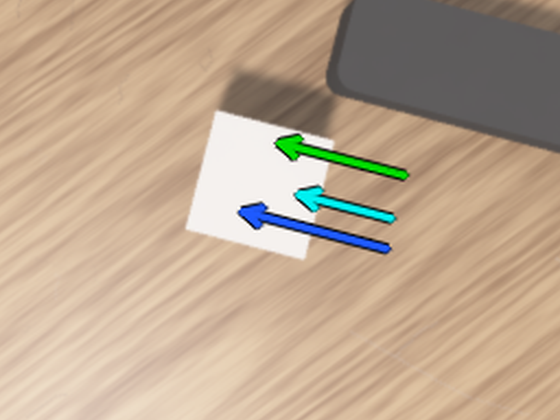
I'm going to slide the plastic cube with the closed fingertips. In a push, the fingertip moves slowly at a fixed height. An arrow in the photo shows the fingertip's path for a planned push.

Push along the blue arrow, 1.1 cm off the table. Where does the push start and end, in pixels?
From [386, 248] to [243, 211]

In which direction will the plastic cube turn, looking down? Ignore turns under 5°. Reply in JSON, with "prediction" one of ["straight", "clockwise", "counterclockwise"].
{"prediction": "clockwise"}
